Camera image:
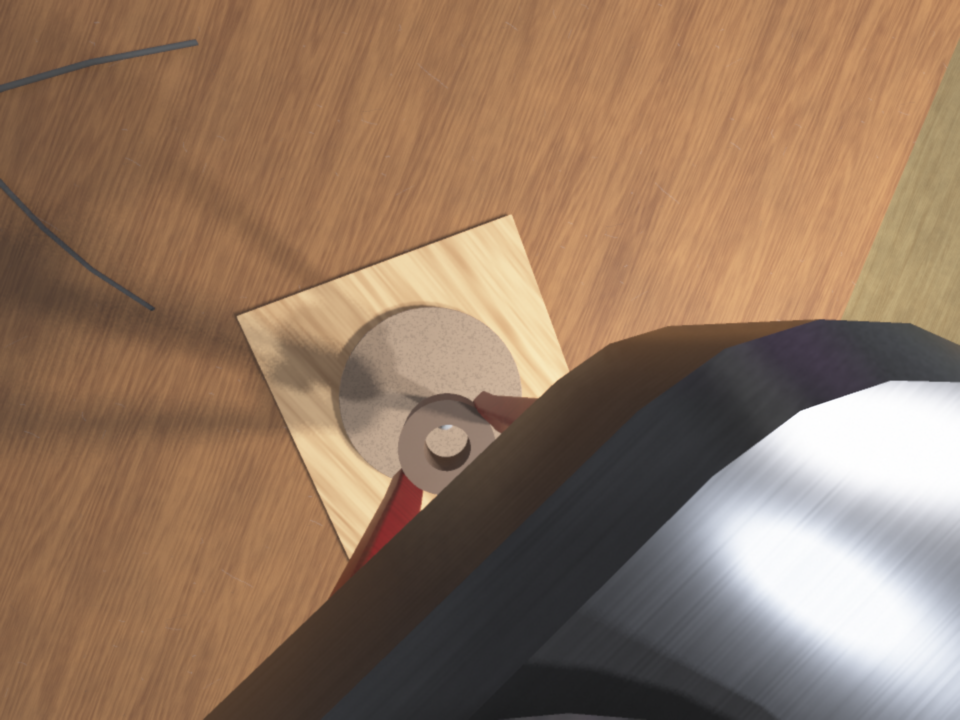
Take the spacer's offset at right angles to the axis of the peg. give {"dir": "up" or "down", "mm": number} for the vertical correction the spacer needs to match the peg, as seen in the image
{"dir": "up", "mm": 2.2}
